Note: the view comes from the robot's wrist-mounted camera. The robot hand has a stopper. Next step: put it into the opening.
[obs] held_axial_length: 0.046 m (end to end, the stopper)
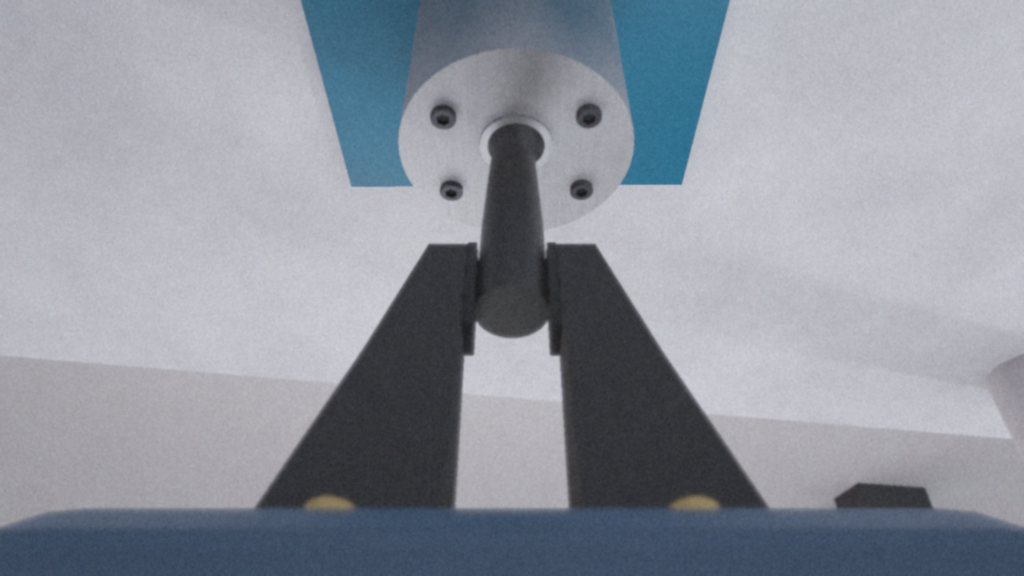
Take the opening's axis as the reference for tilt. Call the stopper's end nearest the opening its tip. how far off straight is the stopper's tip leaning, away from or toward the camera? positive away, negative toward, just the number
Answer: +8°

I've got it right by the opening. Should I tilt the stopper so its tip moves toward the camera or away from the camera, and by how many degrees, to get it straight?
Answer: Tip toward the camera, 8°

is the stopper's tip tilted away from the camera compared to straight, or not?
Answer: yes

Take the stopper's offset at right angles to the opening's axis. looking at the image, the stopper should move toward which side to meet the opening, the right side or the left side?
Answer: the right side

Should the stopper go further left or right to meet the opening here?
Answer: right

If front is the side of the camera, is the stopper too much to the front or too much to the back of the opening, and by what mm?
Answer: Too much to the front, 0.6 mm.
